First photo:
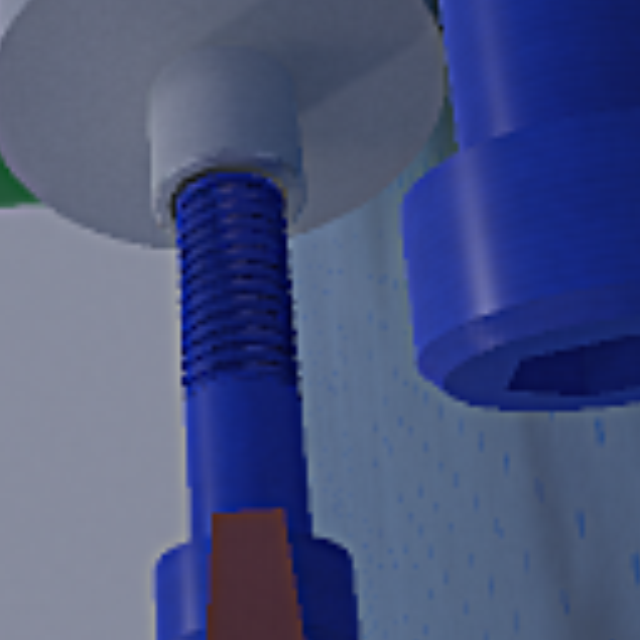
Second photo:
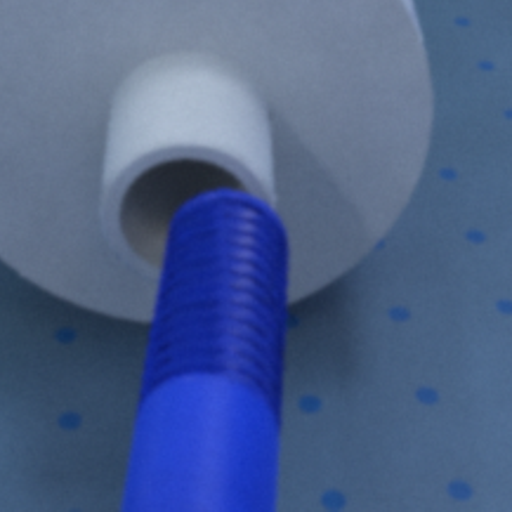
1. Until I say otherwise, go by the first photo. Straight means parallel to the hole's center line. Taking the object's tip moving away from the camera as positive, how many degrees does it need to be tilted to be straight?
4.6°
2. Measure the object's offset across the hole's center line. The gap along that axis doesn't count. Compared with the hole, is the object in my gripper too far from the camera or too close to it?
It's too close to the camera.
